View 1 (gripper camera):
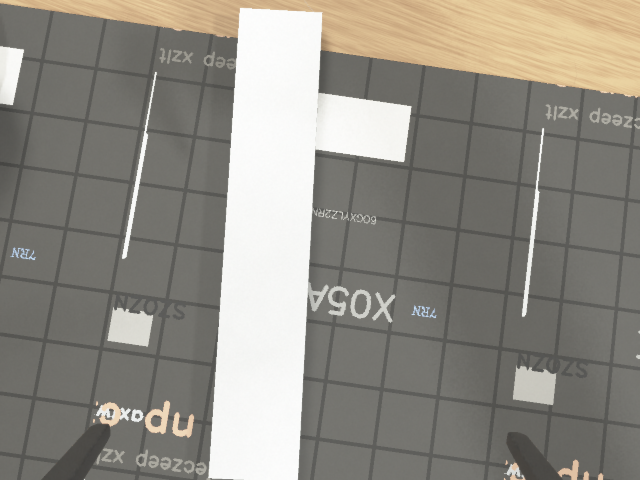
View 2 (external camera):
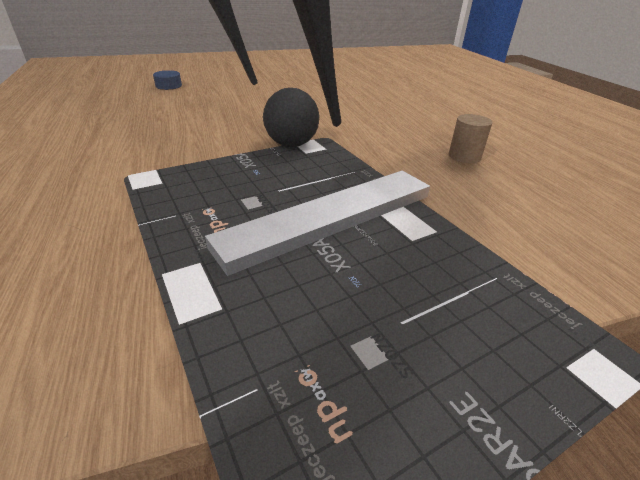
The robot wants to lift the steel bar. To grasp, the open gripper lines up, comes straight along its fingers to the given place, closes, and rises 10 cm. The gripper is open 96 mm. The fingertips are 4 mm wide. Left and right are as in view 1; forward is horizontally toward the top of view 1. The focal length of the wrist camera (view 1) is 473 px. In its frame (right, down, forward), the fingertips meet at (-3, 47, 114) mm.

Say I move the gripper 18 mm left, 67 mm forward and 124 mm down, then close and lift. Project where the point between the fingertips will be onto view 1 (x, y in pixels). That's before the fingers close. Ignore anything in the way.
(277, 219)

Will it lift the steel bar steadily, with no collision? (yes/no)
yes
